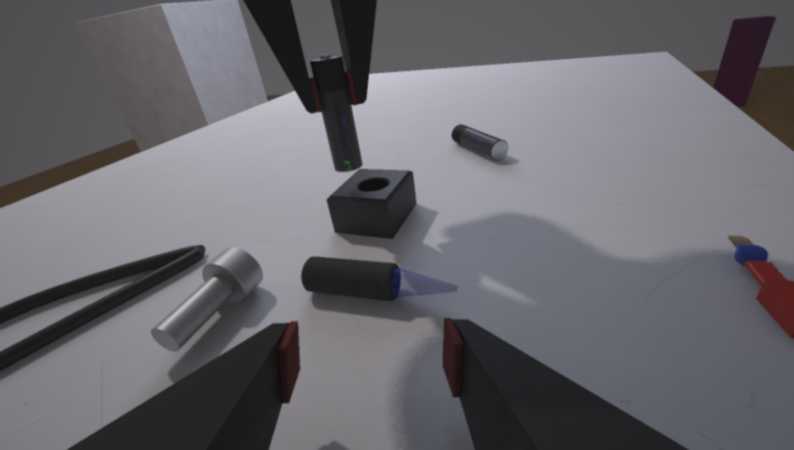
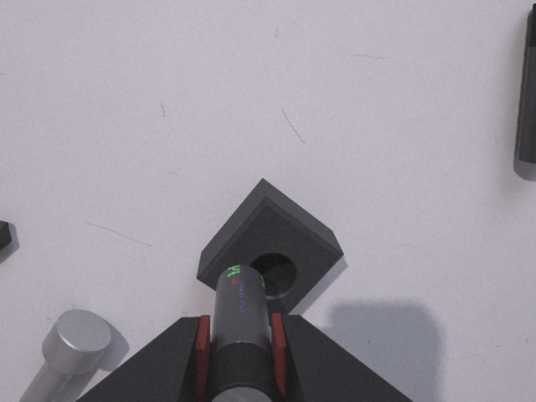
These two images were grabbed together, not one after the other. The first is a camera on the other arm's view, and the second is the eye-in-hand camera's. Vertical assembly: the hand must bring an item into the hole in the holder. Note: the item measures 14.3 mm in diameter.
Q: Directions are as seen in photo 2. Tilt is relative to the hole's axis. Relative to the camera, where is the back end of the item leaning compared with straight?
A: Toward the camera
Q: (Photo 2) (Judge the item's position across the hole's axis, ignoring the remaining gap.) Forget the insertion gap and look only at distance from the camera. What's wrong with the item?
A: Too close to the camera.
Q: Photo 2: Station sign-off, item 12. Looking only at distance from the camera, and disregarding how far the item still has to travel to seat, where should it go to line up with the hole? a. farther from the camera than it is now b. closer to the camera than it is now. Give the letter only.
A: a
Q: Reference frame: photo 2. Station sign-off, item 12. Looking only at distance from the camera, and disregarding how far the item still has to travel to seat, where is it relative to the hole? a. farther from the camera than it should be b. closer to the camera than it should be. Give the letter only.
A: b
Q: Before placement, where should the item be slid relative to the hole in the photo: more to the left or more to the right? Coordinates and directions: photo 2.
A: It should be slid more to the right.
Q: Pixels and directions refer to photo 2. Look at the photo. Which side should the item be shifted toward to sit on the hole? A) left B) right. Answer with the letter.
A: B
